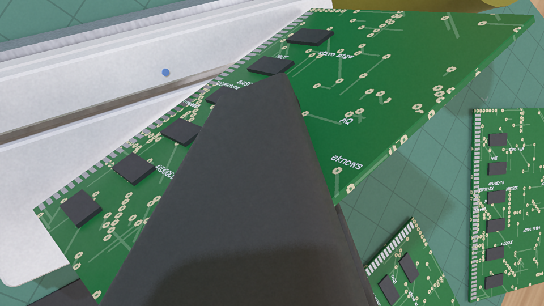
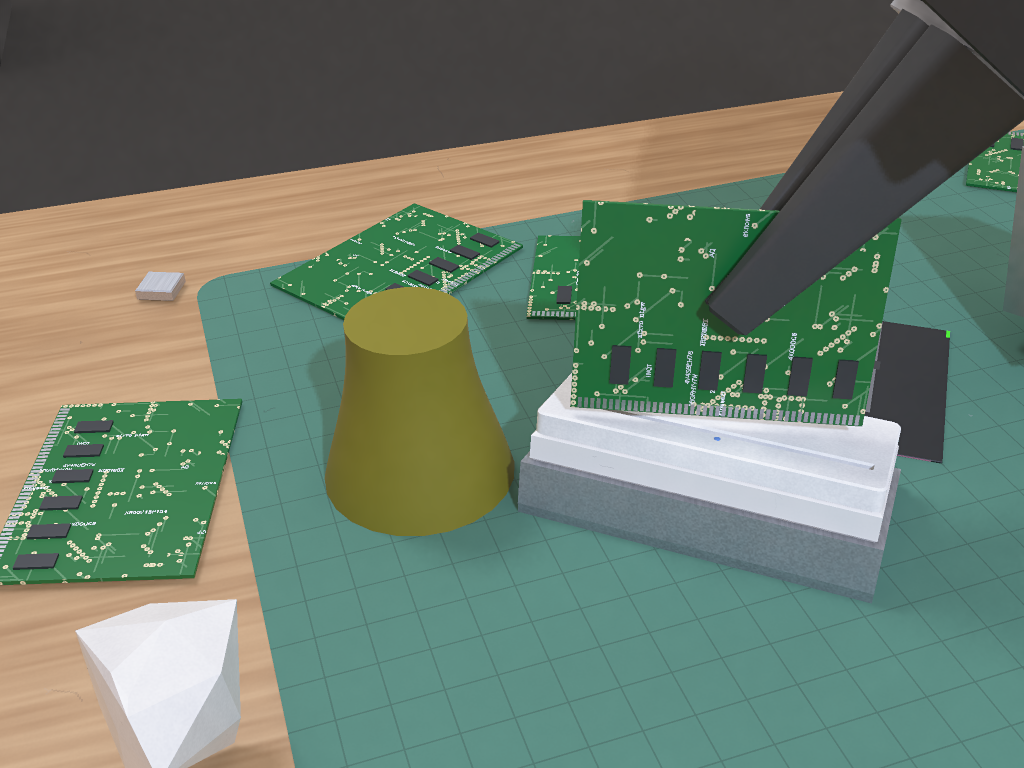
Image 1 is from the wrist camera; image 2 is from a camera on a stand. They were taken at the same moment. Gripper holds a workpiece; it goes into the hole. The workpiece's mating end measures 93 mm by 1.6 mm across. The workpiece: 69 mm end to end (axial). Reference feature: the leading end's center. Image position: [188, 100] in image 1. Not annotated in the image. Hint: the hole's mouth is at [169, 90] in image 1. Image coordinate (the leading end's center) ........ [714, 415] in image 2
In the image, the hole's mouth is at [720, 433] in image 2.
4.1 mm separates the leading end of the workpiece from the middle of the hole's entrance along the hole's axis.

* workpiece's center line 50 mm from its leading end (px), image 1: [304, 139]
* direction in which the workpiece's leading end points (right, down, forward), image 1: [-0.57, -0.23, 0.79]
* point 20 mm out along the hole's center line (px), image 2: [729, 376]
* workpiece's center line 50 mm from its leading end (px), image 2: [733, 269]
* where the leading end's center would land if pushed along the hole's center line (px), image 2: [713, 427]
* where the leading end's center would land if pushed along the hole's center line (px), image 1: [182, 97]
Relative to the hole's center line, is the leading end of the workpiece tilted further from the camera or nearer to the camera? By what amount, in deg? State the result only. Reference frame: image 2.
further, 2.1°
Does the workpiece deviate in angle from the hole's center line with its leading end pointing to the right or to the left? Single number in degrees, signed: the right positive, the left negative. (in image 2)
1.0
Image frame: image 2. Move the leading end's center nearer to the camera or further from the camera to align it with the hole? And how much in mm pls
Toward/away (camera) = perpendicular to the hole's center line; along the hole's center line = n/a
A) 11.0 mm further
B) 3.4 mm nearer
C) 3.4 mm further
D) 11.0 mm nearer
B
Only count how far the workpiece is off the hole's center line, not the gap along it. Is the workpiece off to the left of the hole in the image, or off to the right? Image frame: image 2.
It's off to the left.
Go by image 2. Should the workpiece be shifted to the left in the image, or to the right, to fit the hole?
It should be shifted to the right.
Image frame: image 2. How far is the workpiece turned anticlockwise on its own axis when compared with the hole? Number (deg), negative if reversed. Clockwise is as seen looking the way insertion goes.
17.4
